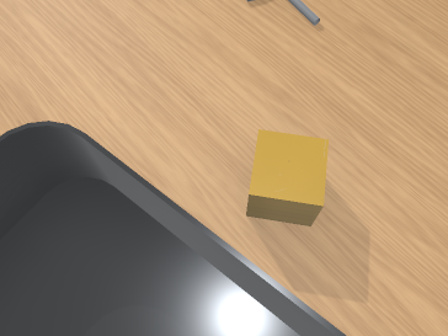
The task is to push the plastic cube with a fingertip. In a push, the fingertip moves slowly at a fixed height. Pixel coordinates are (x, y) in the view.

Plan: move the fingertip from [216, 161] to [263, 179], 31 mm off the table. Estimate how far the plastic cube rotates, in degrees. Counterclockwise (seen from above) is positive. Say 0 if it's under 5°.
16

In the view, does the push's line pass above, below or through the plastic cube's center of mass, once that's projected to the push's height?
Below it

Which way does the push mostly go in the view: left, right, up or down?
right
